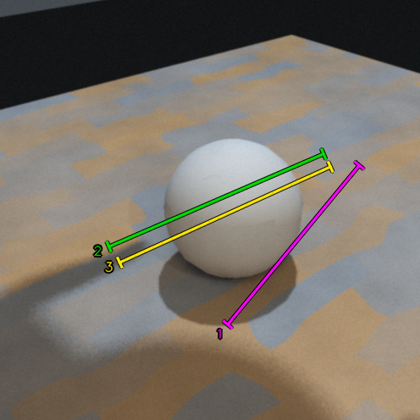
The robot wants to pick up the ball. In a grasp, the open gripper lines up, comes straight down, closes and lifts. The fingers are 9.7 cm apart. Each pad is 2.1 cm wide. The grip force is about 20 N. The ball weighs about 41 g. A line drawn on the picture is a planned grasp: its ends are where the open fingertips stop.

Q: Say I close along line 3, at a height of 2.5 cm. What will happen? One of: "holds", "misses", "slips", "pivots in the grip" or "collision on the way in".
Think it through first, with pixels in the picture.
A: Open fingertips: [119, 262] and [330, 166]
Way in: clear.
The fingers overlap it by 2.6 cm from their tips.
Width at the pads: 5.0 cm
Once gripped, the pads press on it head-on.
Weight: about 41 g
Center of mass: [234, 208], 0.1 cm horizontally from the middle of where it's gripped
The pads can hold that.
Answer: holds
